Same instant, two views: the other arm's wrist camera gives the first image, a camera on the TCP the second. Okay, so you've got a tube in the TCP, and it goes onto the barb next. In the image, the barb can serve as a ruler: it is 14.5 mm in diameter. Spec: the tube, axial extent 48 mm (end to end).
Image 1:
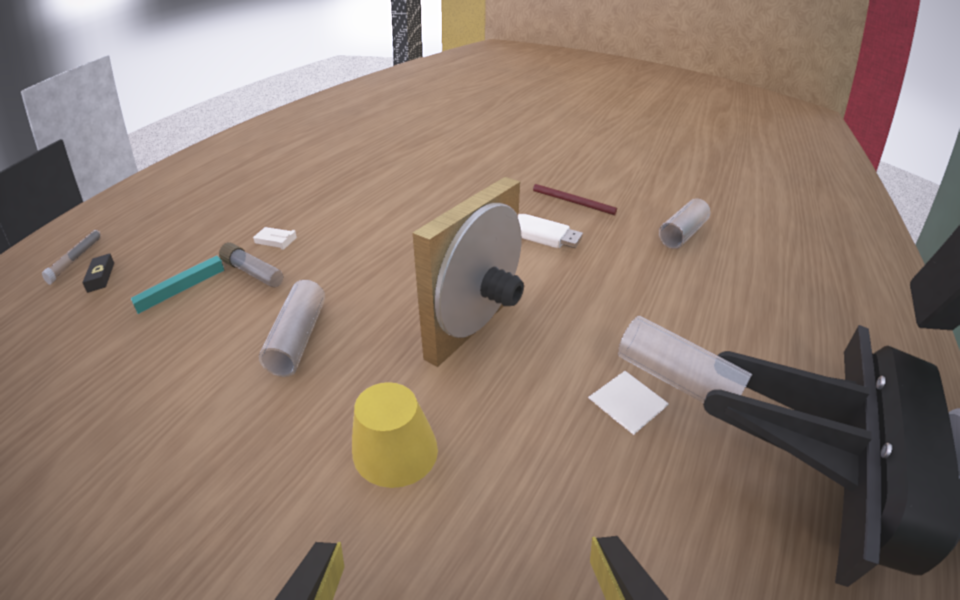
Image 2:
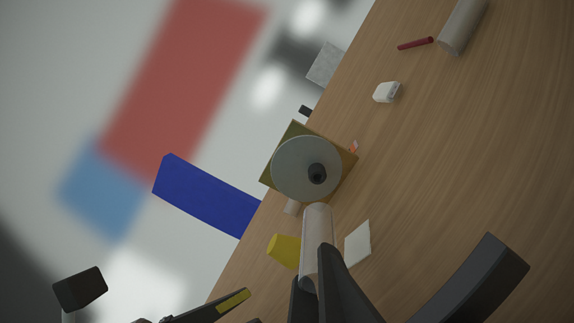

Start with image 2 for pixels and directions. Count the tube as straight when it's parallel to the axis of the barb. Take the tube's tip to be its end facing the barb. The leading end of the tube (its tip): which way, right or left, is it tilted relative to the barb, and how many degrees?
Right, 4°
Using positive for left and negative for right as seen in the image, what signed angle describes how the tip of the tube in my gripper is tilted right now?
-4°
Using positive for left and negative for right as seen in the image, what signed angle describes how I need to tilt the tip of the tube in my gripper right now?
4°
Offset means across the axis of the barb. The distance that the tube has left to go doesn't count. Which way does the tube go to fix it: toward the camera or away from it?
Away from the camera, 1.5 mm.
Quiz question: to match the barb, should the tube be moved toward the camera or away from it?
Away from it
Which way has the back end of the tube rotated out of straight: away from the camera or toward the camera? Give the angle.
Away from the camera, 5°
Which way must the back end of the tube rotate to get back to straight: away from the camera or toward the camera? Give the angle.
Toward the camera, 5°
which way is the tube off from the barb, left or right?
left
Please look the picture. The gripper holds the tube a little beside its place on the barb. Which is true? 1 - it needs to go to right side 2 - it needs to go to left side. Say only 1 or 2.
1
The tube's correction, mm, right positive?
3.0 mm
